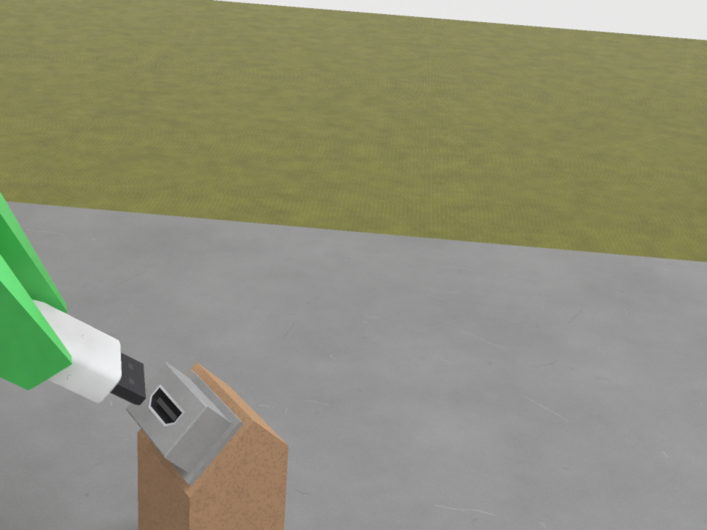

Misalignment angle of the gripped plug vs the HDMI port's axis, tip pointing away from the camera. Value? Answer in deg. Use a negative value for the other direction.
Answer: -13
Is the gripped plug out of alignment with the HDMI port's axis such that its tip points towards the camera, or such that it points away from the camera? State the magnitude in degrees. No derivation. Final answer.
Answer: 13 deg towards
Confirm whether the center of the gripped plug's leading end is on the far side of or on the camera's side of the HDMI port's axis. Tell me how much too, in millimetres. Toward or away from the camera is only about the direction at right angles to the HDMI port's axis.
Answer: 0.5 mm to the camera's side
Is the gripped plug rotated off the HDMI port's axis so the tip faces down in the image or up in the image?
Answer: Up
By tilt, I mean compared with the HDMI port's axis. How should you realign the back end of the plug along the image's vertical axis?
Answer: Tilt it up
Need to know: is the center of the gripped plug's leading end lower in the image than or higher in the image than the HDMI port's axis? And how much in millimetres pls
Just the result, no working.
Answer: 0.8 mm higher
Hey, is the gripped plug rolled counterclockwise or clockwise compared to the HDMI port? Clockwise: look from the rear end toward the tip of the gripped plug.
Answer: Clockwise
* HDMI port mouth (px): [164, 407]
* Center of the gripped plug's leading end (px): [140, 386]
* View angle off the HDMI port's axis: 53 deg
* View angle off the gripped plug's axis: 68 deg
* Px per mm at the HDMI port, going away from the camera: 2.3
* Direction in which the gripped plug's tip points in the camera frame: [0.75, 0.46, 0.48]
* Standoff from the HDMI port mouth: 10.4 mm
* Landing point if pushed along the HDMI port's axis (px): [167, 405]
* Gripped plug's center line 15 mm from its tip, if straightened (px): [98, 358]
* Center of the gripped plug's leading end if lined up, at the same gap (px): [137, 389]
